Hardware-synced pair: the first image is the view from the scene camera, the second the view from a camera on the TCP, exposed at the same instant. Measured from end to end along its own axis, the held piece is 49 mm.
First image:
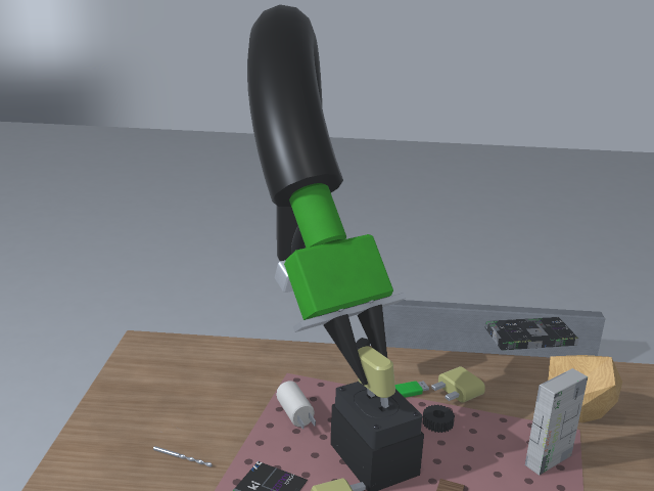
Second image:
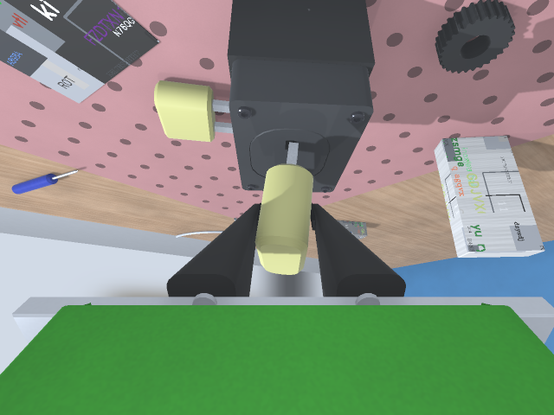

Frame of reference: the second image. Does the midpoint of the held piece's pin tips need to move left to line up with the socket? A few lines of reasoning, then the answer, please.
Leading end at (293,161), socket at (288,158)
Gap along the axis ≈ 1.4 mm
Pushed straight in, it lands at (293,158)
Its miss has a component of 4.4 px right
Scale that way ≈ 2.13 px/mm
Offset = 4.4 / 2.13 = 2.1 mm
Answer: Yes
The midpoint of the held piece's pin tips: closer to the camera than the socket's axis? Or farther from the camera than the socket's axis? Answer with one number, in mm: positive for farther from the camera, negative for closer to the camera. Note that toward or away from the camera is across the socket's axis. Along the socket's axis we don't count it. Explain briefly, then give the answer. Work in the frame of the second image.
The second image: leading end at (293,161), socket at (288,158)
The first image: leading end at (378,400), socket at (376,402)
Let g be the gap along the axis, d the offset away from the second image's camera, and s the offset to the right in the second image
s ≈ 2.1 mm
In the second image it looks 1.3 mm out along the axis: 0.85 g + 0.52 d = 1.3
In the first image it looks 1.8 mm out along the axis: 0.81 g - 0.46 d + 0.37 s = 1.8
Solving: g = 1.4 mm, d = 0.2 mm
Answer: 0.2
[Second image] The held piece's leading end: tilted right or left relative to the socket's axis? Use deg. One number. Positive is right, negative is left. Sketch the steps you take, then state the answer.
Leading end at (293,161)
30 mm back along its center line: (286,219)
If it were straight, that would be at (293,221)
The difference has a component of 7.7 px left
At about 2.34 px/mm, that's 7.7 / 2.34 = 3.3 mm
Its tail end leans asin(3.3 / 30) = 6° that way, so its leading end points right
Answer: 6
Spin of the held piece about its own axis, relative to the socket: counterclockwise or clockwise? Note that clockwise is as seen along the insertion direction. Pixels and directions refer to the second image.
Counterclockwise
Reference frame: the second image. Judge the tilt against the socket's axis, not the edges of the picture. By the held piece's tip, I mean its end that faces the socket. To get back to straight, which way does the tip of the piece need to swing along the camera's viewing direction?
Toward the camera
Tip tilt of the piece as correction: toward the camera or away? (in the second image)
As correction, the tip should be tilted 5° toward the camera.
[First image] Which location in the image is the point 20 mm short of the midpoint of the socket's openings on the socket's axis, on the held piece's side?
(377,384)
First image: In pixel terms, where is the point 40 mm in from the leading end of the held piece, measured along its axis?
(374,364)
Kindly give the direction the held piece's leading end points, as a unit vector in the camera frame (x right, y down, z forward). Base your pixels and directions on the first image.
[0.11, 0.92, 0.39]
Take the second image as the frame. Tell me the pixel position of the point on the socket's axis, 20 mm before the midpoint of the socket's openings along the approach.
(288,197)
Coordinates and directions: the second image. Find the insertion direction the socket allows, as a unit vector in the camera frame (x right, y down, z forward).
[0.00, -0.93, 0.37]
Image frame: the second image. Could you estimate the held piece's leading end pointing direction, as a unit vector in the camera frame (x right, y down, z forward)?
[0.11, -0.89, 0.44]
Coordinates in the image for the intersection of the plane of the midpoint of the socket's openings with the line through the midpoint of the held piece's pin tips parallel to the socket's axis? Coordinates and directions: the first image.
(377,402)
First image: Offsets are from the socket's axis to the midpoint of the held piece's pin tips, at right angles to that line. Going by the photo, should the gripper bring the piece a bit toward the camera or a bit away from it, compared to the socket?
A bit toward the camera, 1.1 mm.
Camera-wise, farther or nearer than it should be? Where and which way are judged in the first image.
Farther
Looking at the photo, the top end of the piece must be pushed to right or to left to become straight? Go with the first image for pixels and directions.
right
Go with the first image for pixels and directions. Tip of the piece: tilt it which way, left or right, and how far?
8° to the left
